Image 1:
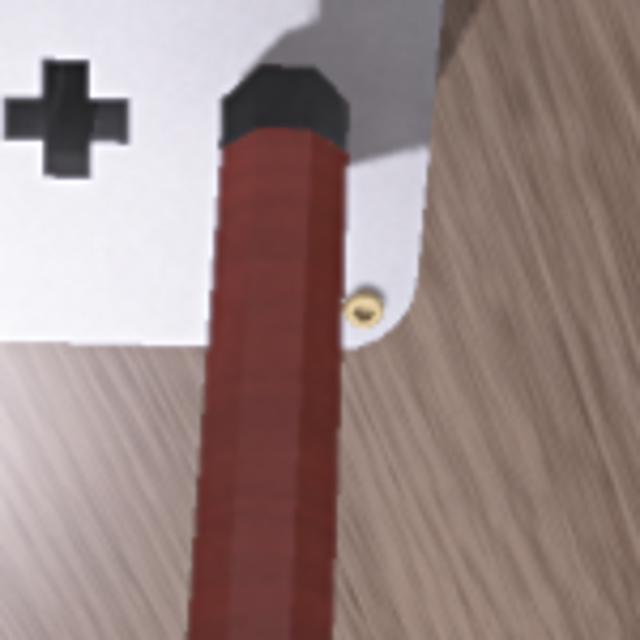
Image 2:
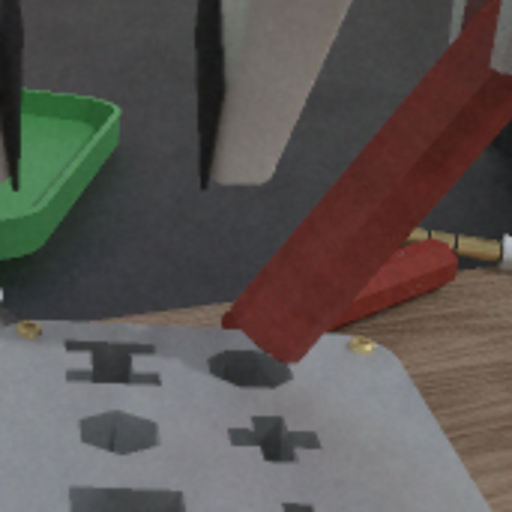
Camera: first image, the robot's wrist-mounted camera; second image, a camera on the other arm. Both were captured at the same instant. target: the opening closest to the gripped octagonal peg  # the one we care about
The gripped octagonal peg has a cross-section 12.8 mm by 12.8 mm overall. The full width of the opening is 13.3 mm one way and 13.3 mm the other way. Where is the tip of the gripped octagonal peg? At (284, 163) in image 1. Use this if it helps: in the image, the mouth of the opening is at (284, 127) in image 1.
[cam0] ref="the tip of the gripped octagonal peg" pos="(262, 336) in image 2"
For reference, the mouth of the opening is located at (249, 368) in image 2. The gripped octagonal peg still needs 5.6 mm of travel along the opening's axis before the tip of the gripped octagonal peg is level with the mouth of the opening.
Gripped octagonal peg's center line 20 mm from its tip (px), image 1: (275, 339)

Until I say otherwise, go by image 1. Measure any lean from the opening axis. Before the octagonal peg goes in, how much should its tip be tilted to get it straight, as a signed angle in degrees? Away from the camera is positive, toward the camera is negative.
+32°

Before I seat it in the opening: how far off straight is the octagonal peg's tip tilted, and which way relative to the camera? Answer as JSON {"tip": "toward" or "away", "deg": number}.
{"tip": "toward", "deg": 32}

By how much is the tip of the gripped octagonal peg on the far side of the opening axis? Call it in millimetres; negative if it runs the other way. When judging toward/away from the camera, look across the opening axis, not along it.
1

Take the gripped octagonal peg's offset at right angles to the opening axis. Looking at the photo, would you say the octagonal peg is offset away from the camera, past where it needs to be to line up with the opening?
Yes
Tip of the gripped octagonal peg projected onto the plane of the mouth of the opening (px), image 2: (258, 368)
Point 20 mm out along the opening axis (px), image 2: (263, 252)

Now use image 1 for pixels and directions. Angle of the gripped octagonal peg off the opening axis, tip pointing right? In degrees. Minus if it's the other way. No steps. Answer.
4

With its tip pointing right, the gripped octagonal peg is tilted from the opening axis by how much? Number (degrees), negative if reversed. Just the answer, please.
4
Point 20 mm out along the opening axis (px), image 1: (287, 212)
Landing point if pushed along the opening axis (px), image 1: (283, 140)
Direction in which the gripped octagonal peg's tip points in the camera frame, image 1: [0.05, -0.90, 0.43]
